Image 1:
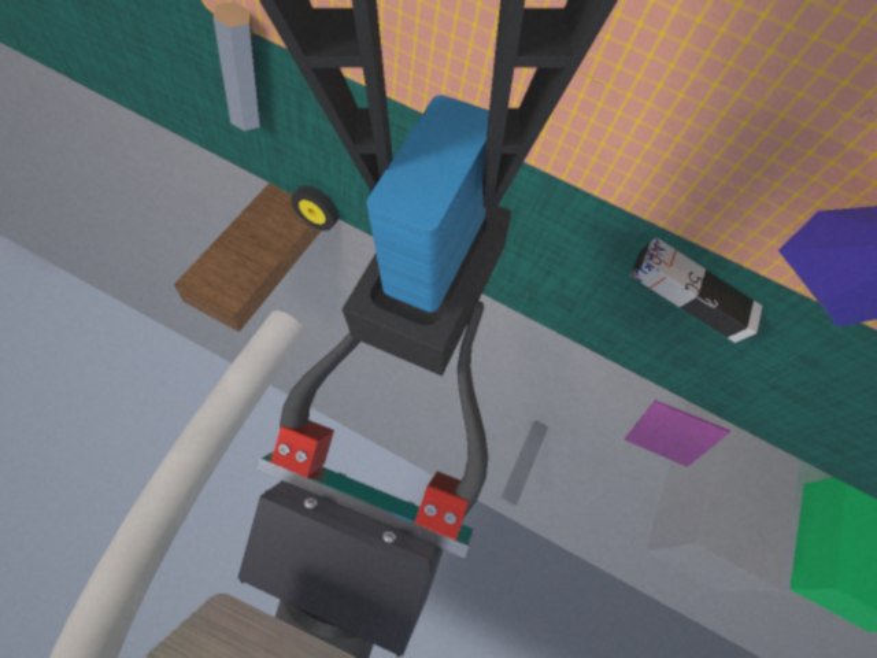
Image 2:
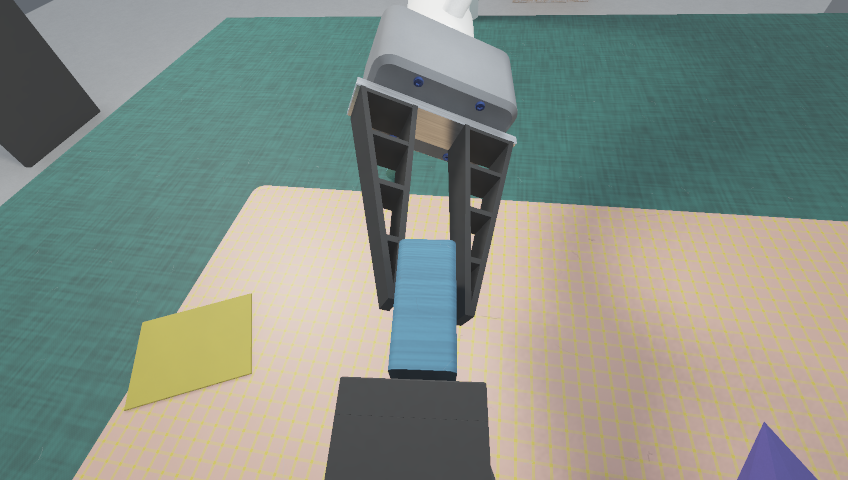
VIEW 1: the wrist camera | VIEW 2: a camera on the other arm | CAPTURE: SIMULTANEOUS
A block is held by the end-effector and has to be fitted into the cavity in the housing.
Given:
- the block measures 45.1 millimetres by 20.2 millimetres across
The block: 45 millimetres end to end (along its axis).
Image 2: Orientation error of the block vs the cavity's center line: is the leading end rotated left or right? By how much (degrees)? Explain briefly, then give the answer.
Leading end at (424, 389)
30 mm back along its center line: (427, 305)
If it were straight, that would be at (427, 305)
The difference has a component of 0.0 px right
At about 2.66 px/mm, that's 0.0 / 2.66 = 0.0 mm
Its back end leans asin(0.0 / 30) = 0° that way
Answer: 0 degrees
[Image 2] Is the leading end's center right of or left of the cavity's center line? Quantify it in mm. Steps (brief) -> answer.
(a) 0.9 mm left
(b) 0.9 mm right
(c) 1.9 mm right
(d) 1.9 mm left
Leading end at (424, 389), cavity at (417, 404)
Gap along the axis ≈ 4.8 mm
Pushed straight in, it lands at (423, 404)
Its miss has a component of 6.0 px right
Scale that way ≈ 3.08 px/mm
Offset = 6.0 / 3.08 = 1.9 mm
Answer: c
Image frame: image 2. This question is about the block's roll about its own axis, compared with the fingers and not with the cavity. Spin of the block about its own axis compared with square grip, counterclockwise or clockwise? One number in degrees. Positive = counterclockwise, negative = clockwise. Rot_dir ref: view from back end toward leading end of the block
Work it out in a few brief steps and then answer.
Across its leading end, its midline runs from (393, 387) to (454, 390)
Square in the fingers, that would run from (395, 384) to (451, 393)
So it's rolled about 25° clockwise
Answer: -25
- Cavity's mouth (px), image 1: (430, 257)
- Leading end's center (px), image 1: (435, 251)
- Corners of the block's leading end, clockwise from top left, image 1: (436, 194), (487, 212), (435, 314), (380, 292)
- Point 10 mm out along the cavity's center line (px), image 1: (430, 240)
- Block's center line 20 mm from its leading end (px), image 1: (435, 215)
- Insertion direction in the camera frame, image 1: [0.00, 0.43, 0.90]
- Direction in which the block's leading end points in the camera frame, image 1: [0.00, 0.43, 0.91]
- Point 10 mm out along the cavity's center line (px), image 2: (418, 373)
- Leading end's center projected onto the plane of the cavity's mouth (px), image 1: (435, 258)
